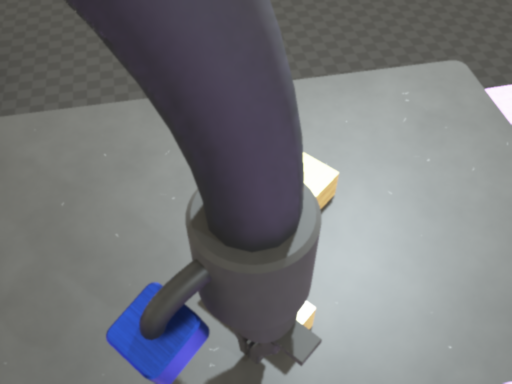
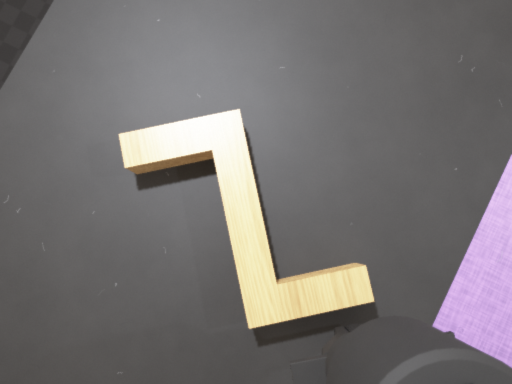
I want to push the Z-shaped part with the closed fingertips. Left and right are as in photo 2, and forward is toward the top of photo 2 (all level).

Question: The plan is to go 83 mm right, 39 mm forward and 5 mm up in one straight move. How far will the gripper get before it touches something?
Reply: All the way
